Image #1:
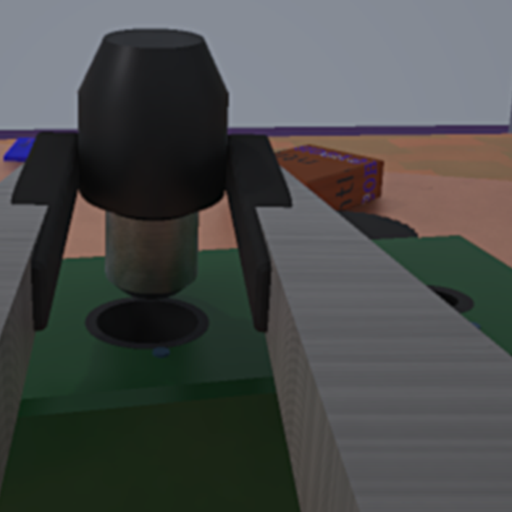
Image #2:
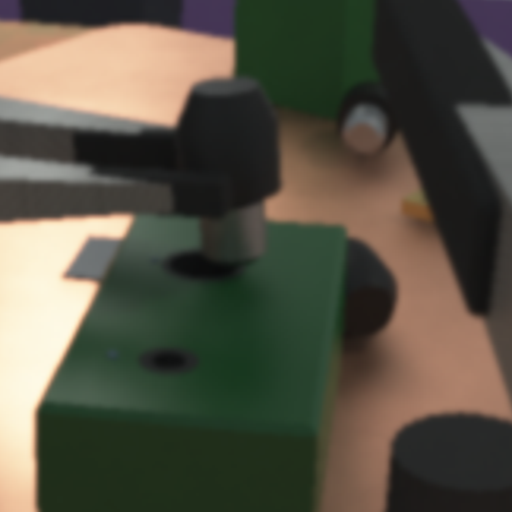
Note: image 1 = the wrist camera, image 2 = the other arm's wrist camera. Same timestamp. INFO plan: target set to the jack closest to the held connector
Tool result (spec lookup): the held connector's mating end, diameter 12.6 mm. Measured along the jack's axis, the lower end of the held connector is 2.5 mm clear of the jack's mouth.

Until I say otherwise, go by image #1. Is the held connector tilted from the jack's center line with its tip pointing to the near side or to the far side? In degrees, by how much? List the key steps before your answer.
If it were straight, the held connector would be seen about 68° from end-on
It's seen about 63° from end-on
Its top leans 68 - 63 = 5° to the near side, so its tip points to the far side
So: 5° to the far side
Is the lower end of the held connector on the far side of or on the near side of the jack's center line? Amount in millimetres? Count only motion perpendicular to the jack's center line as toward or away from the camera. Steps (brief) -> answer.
Image #1: tip at (151, 284), jack at (147, 321)
Image #2: tip at (235, 258), jack at (203, 264)
Let g be the gap along the axis, d the offset away from image #1's camera, and s the offset to the right in image #1
s ≈ 0.5 mm
In image #1 it looks 5.0 mm out along the axis: 0.91 g + 0.42 d = 5.0
In image #2 it looks 6.0 mm across the axis (right is positive): 0.95 d - 0.31 s = 6.0
Solving: g = 2.5 mm, d = 6.5 mm
So: 6.5 mm to the far side
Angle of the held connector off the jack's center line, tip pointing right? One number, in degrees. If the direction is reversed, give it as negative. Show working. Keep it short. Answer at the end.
Tip at (151, 284)
30 mm back along its center line: (153, 69)
If it were straight, that would be at (153, 65)
The difference has a component of 0.4 px right
At about 7.88 px/mm, that's 0.4 / 7.88 = 0.1 mm
Its top leans asin(0.1 / 30) = 0° that way
So: 0
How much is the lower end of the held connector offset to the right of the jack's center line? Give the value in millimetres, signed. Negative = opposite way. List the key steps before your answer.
Tip at (151, 284), jack at (147, 321)
Gap along the axis ≈ 2.5 mm
Pushed straight in, it lands at (151, 301)
Its miss has a component of 3.9 px right
Scale that way ≈ 7.41 px/mm
Offset = 3.9 / 7.41 = 0.5 mm
So: 0.5
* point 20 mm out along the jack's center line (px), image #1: (148, 173)
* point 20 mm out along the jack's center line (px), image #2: (205, 166)
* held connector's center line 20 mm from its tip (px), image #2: (229, 158)
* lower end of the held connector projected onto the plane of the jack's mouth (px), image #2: (234, 270)
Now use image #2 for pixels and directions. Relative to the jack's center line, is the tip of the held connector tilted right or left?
right
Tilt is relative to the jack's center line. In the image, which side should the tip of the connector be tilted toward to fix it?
Left
